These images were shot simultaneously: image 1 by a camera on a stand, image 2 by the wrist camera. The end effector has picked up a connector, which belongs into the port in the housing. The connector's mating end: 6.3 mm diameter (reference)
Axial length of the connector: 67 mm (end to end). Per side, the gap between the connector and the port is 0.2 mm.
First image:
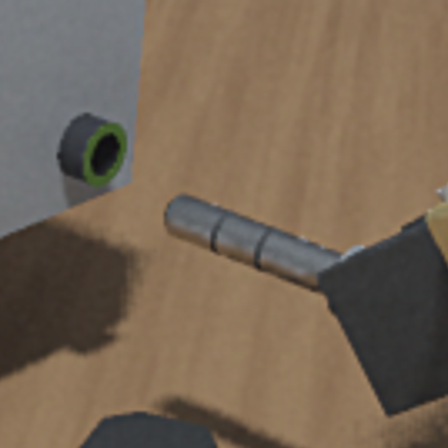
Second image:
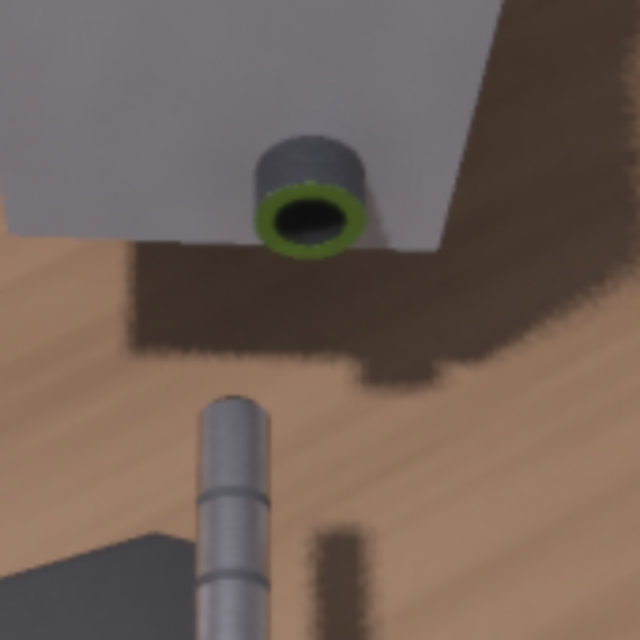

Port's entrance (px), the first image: (105, 154)
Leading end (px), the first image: (173, 212)
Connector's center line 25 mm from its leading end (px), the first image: (318, 269)
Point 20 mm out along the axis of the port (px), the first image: (212, 195)
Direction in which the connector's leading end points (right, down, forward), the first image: [-0.78, -0.29, 0.55]
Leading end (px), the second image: (234, 409)
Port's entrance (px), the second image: (309, 221)
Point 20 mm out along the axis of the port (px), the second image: (311, 421)
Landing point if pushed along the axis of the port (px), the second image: (235, 228)
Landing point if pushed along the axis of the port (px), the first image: (75, 174)
